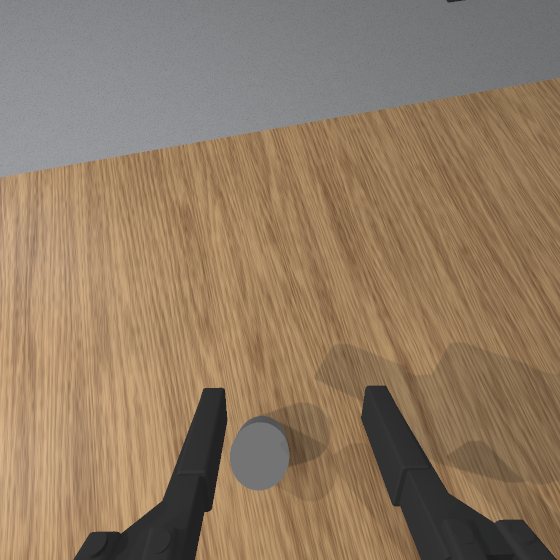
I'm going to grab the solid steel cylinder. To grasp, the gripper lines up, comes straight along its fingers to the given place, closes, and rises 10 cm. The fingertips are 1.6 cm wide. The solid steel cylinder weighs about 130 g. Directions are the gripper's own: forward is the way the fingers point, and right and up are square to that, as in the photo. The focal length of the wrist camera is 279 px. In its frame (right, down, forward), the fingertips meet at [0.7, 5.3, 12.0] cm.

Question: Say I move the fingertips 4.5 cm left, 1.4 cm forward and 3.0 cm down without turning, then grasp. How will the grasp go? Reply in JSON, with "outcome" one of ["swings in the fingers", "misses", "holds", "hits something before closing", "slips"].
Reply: {"outcome": "hits something before closing"}

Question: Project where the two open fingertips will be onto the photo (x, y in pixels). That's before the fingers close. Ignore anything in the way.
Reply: [144, 430] and [260, 428]

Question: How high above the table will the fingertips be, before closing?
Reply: 2.7 cm

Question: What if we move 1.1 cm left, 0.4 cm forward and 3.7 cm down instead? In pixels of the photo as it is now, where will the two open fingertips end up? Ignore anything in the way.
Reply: [209, 457] and [329, 454]
